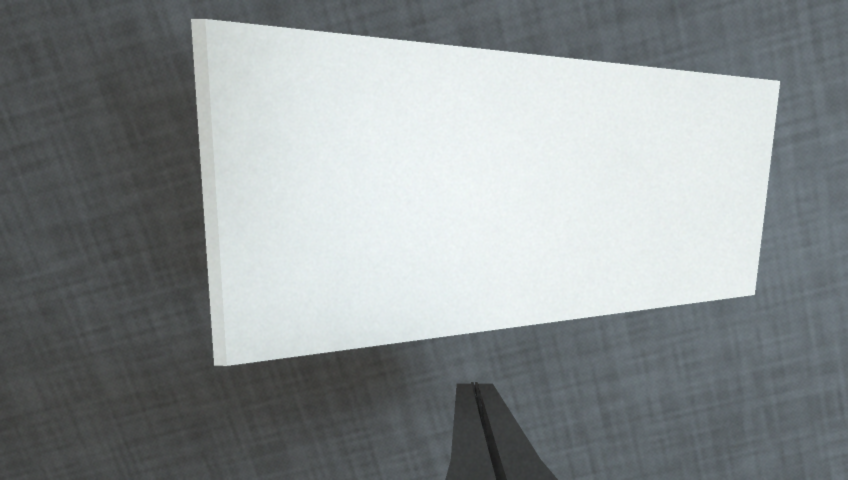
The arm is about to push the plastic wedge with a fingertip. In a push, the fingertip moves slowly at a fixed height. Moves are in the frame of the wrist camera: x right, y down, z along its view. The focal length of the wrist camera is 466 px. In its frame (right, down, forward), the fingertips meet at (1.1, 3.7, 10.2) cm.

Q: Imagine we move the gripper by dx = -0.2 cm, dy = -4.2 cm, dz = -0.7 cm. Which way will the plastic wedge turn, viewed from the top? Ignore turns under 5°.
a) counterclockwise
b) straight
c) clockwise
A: b
